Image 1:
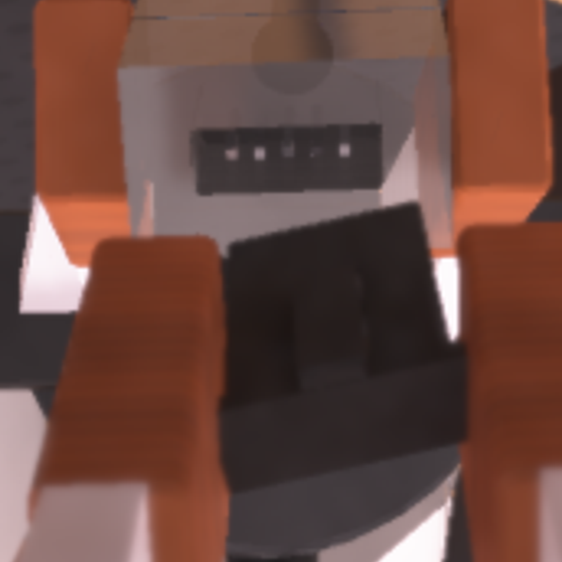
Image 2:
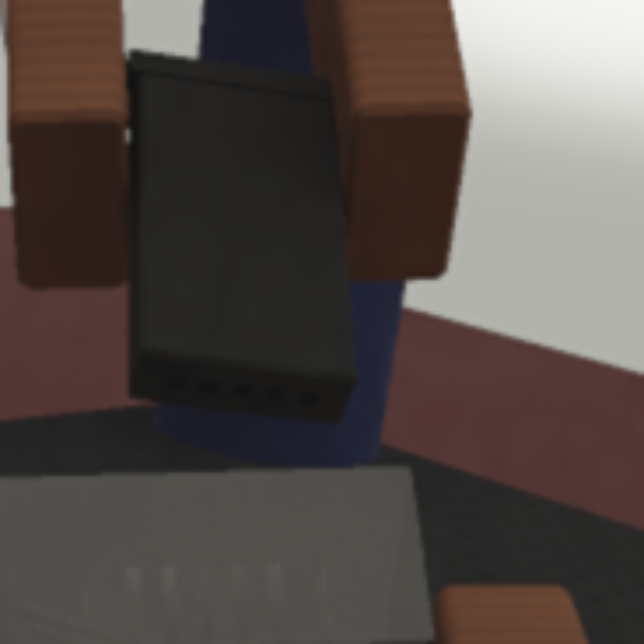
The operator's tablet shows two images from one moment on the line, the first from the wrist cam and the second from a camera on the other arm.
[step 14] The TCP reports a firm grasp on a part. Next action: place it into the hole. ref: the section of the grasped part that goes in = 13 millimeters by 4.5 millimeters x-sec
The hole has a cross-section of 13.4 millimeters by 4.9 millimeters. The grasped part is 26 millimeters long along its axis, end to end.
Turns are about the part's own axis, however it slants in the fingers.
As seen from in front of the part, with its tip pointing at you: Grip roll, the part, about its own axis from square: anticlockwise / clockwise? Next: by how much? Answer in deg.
Clockwise, 10.8 degrees
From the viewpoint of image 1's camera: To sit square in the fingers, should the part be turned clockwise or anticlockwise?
Clockwise
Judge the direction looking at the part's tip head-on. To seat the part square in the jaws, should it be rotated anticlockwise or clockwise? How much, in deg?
Anticlockwise, 10.8 degrees
